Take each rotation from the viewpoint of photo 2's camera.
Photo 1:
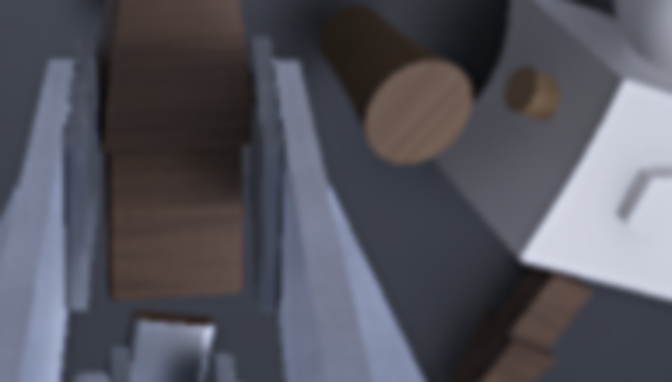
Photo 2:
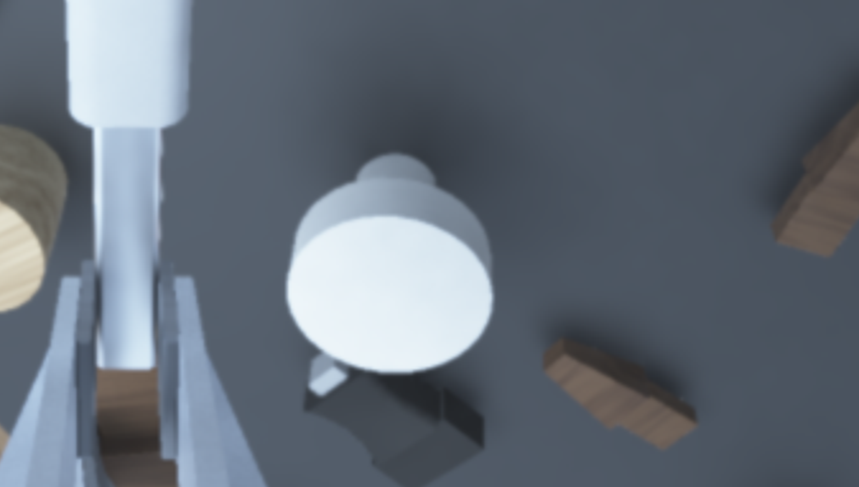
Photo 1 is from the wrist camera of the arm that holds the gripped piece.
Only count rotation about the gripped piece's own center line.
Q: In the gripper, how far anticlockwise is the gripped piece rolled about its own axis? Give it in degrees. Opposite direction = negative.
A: -7.2

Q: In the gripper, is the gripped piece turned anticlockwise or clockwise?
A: Clockwise
